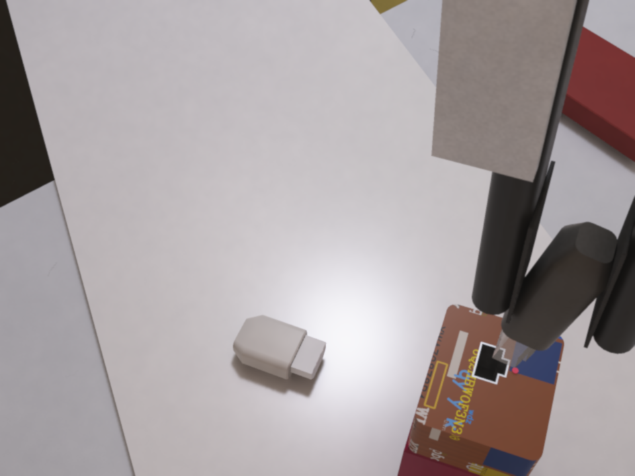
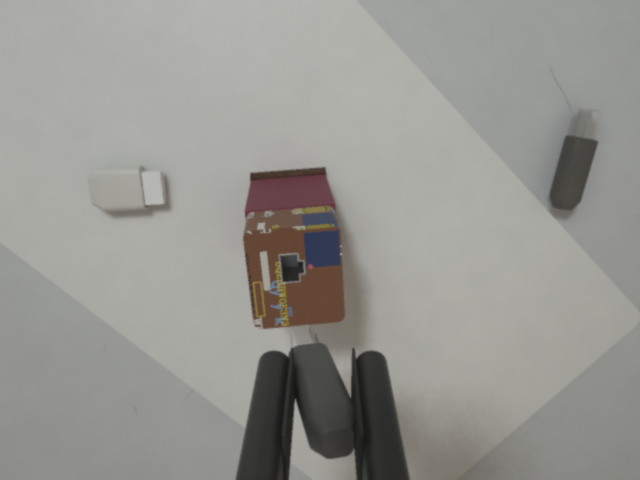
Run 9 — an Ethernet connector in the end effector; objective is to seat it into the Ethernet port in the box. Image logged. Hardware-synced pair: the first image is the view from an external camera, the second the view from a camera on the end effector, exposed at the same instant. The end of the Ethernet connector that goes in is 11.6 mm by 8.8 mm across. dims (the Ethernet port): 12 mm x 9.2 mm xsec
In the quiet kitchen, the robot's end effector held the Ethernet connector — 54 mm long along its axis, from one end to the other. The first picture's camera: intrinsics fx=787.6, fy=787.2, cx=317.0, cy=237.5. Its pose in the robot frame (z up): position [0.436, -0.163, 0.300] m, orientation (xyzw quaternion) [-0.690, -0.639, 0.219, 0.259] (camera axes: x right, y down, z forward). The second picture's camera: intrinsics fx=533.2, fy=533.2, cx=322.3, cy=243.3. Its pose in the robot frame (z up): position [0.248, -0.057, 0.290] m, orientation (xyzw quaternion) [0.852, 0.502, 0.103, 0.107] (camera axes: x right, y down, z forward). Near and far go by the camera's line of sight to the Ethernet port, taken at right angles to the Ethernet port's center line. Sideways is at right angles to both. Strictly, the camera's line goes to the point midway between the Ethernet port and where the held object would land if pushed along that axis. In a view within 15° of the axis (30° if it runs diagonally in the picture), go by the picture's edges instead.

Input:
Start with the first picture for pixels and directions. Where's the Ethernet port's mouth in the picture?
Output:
[488, 362]
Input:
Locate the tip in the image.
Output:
[508, 345]
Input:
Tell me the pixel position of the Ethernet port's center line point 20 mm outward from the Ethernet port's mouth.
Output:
[500, 332]
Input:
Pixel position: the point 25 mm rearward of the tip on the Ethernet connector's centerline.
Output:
[544, 304]
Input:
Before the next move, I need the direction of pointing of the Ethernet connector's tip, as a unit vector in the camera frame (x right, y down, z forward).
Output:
[-0.15, 0.53, 0.84]
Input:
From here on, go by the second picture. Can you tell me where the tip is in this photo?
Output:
[299, 339]
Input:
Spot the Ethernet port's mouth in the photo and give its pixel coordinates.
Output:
[289, 268]
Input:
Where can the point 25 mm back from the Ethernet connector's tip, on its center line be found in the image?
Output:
[314, 379]
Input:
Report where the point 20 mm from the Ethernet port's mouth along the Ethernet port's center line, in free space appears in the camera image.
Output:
[290, 289]
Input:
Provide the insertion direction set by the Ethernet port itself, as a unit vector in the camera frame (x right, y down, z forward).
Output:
[-0.07, -0.36, 0.93]
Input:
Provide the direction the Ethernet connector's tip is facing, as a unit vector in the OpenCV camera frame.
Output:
[-0.23, -0.35, 0.91]
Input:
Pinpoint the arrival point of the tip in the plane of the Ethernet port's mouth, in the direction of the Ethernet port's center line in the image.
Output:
[296, 295]
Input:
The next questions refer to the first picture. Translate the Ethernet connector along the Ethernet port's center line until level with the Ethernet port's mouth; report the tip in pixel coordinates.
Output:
[486, 398]
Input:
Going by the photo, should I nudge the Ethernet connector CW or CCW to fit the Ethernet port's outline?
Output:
Nudge it 4° CCW.
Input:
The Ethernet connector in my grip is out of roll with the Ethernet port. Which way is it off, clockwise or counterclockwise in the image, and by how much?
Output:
Clockwise, by 4°.
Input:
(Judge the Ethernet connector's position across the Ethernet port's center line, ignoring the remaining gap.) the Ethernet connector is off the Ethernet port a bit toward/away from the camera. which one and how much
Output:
toward, 12.2 mm
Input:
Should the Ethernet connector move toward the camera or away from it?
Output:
away
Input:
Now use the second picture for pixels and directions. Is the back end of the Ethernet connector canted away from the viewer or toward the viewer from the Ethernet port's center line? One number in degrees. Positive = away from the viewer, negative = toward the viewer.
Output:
0
